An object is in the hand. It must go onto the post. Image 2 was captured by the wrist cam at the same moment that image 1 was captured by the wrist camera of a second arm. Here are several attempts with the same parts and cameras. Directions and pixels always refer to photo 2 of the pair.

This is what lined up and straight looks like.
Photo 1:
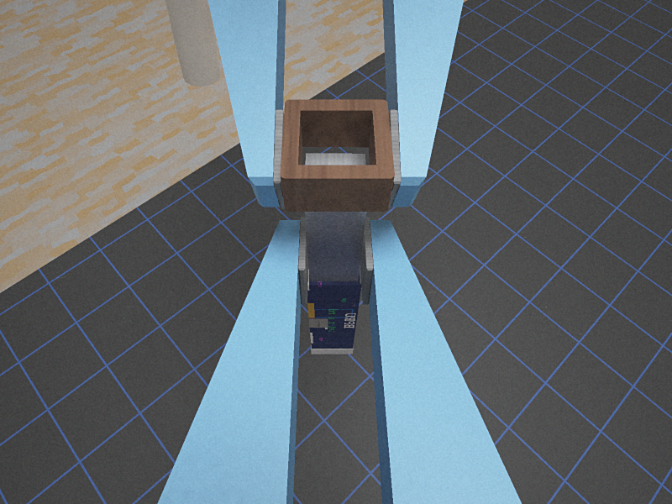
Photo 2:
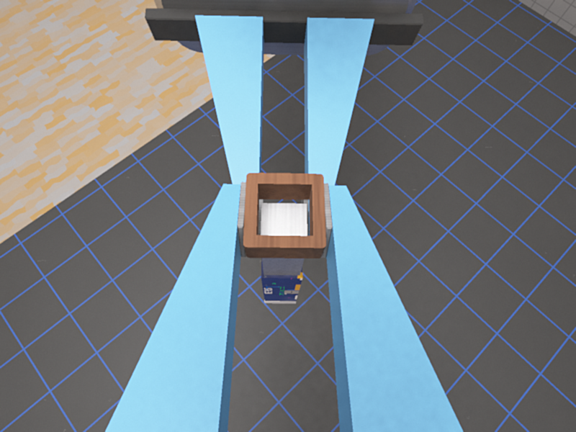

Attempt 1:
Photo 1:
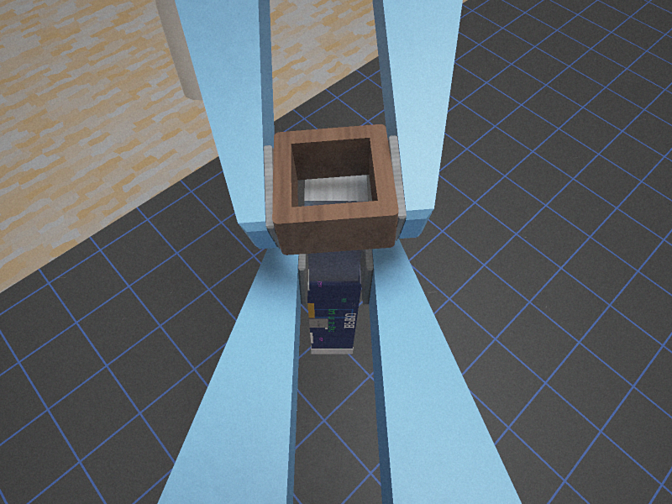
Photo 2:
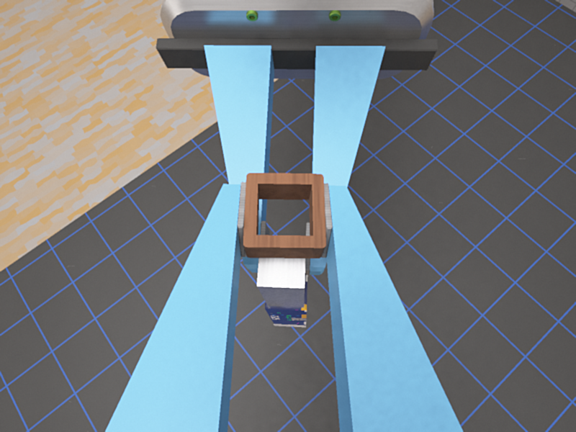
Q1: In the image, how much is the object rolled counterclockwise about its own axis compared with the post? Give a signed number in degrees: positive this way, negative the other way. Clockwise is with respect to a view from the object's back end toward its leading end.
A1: 3
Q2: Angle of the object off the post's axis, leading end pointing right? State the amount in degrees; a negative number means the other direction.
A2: -4
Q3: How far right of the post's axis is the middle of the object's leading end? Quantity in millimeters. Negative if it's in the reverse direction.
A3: 3
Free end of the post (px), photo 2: x=281, y=263
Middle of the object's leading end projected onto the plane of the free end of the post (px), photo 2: x=284, y=227
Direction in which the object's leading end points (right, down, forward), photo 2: [-0.02, 0.37, 0.93]

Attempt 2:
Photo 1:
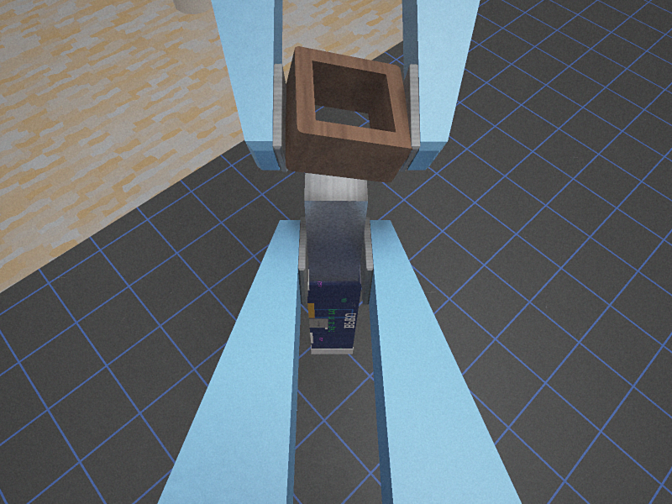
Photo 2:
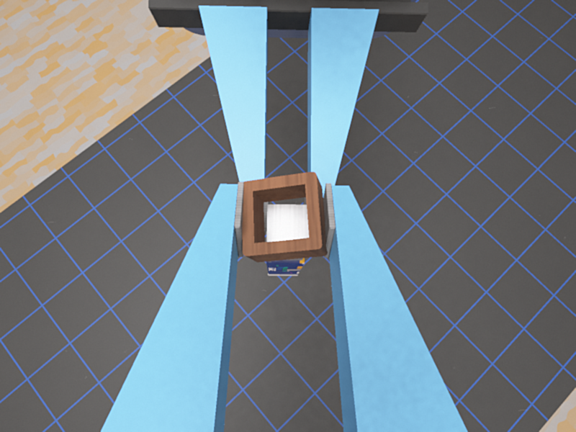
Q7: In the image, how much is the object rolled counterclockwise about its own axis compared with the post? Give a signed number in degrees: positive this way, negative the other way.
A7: 4
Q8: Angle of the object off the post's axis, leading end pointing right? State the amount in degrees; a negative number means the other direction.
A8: 15
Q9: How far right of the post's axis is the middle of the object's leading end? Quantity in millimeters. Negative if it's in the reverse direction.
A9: 0
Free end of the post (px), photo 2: x=288, y=224
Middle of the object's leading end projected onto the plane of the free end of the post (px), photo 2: x=287, y=230
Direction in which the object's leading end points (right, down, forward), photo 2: [0.24, 0.27, 0.93]
